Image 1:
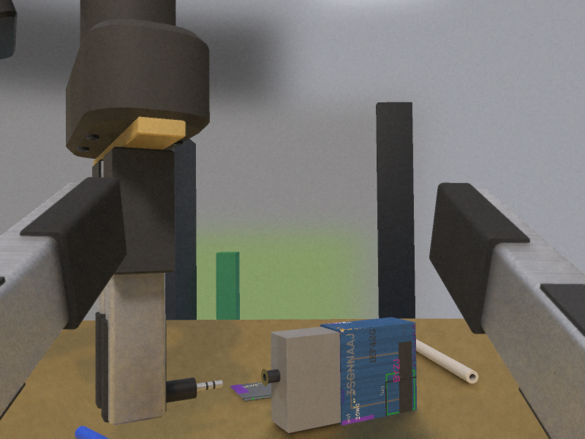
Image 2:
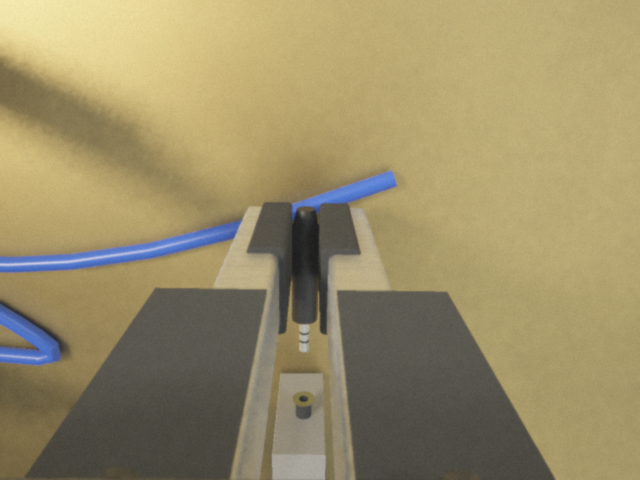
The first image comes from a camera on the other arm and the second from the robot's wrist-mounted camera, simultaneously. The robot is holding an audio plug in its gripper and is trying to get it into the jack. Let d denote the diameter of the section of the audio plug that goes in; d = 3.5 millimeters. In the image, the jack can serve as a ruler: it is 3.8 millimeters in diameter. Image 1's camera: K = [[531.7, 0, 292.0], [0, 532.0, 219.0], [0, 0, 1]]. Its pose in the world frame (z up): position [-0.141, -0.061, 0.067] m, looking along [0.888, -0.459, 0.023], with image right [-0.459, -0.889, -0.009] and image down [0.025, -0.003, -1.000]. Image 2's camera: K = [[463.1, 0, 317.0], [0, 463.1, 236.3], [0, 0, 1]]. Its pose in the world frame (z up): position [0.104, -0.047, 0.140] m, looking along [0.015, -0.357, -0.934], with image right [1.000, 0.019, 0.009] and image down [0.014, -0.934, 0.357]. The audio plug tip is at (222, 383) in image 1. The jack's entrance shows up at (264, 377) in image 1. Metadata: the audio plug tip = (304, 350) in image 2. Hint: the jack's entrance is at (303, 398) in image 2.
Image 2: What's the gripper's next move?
It's lined up and straight, so push it straight in.
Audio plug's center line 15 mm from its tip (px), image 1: (192, 388)
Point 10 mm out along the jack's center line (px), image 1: (246, 380)
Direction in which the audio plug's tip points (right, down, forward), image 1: [0.89, 0.00, 0.46]
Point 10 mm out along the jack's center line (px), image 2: (303, 377)
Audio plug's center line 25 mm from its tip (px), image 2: (304, 290)
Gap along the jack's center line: 22.2 mm
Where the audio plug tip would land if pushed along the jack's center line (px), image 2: (303, 398)
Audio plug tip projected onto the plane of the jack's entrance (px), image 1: (264, 377)
